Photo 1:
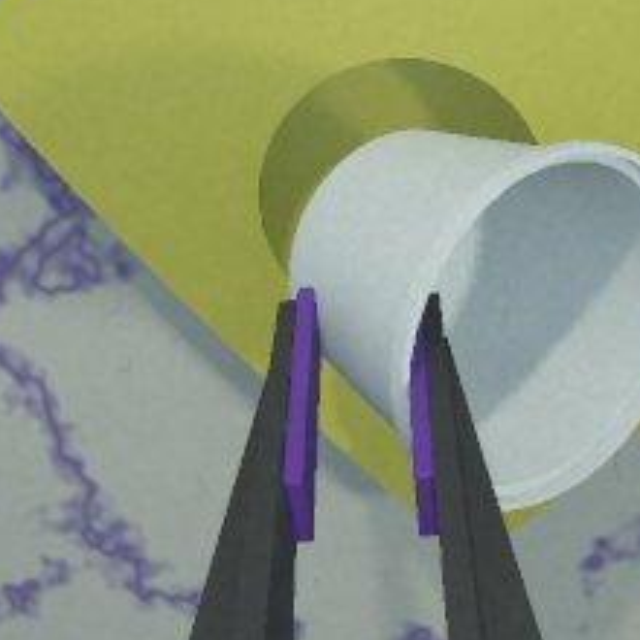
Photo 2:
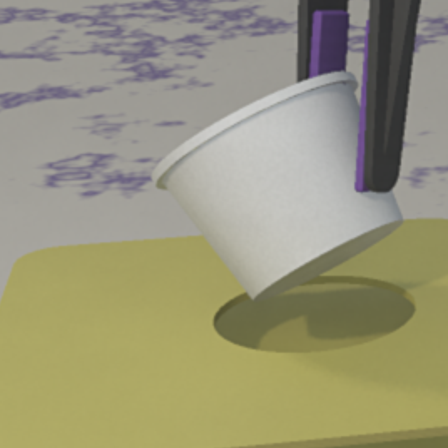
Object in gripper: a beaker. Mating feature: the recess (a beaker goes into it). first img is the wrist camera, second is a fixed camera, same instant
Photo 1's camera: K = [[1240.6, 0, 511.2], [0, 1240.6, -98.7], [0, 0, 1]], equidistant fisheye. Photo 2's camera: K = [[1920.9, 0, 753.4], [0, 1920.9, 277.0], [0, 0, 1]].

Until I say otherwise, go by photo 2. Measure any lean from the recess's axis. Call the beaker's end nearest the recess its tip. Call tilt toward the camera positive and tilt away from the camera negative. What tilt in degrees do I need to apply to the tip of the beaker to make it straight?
-27°
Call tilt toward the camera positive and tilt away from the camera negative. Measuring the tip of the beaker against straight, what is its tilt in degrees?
+27°
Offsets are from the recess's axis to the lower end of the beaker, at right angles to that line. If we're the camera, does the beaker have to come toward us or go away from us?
toward us
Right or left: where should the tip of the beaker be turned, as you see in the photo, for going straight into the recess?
left
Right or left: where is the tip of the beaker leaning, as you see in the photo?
right
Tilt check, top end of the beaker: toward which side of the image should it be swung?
Right
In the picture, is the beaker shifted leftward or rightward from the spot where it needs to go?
It's shifted rightward.
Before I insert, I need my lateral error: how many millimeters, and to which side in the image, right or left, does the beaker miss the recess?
3.8 mm, right
